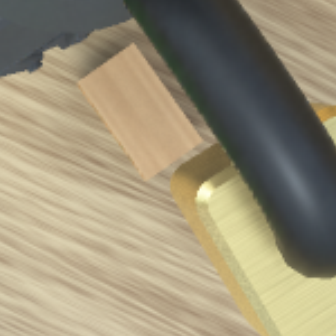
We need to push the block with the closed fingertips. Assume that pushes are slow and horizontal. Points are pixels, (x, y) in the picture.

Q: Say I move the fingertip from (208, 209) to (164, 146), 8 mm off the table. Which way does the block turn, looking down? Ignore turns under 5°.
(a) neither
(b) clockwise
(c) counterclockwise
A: a

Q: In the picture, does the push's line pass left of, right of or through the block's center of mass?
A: Through it

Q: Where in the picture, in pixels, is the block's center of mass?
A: (138, 112)
